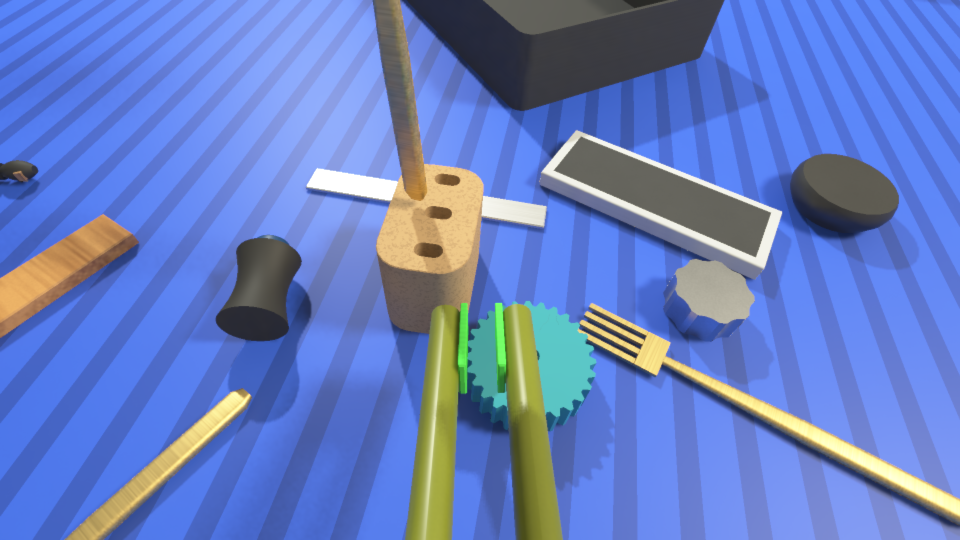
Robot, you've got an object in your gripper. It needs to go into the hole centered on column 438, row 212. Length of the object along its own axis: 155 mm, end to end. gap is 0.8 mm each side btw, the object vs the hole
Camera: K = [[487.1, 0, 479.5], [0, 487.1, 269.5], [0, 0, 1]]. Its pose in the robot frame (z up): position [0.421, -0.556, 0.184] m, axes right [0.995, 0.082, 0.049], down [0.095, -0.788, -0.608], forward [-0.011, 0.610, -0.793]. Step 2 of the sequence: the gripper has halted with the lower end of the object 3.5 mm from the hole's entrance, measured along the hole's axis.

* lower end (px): (417, 197)
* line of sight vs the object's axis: 47 deg
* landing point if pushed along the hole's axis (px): (417, 203)
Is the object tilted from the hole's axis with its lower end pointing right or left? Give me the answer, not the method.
right
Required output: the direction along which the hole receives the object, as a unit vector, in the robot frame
[0.00, 0.00, -1.00]
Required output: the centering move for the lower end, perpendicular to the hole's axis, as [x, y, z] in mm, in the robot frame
[9.1, -3.9, 0.0]
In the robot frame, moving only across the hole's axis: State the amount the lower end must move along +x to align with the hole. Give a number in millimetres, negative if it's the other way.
9.1
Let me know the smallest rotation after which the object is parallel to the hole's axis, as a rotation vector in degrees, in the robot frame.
[0, 4, 0]
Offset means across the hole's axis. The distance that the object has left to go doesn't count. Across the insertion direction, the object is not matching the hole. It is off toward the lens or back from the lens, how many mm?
Back from the lens, 5.5 mm.
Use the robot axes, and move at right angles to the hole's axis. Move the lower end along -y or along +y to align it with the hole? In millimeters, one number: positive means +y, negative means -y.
-3.9
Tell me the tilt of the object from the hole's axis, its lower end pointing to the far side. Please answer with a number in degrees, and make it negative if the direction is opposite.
-1
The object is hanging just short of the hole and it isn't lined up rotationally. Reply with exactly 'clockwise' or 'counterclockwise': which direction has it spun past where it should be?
clockwise
